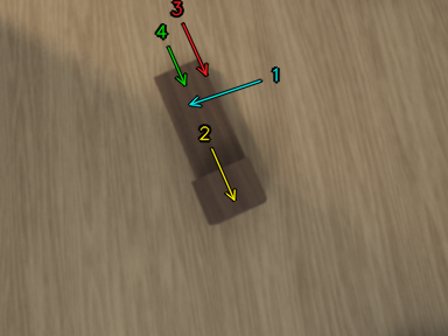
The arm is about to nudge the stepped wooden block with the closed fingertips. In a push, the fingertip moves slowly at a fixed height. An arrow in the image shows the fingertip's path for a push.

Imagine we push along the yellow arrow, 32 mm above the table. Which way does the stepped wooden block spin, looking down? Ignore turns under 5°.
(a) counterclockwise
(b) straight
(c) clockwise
b
